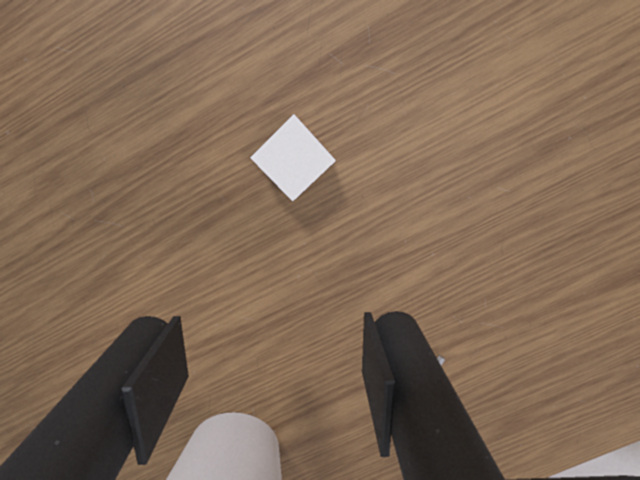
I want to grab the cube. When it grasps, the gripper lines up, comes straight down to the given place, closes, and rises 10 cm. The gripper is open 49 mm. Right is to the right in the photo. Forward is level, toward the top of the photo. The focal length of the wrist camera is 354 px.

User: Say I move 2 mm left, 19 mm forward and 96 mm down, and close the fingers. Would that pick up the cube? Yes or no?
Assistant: No
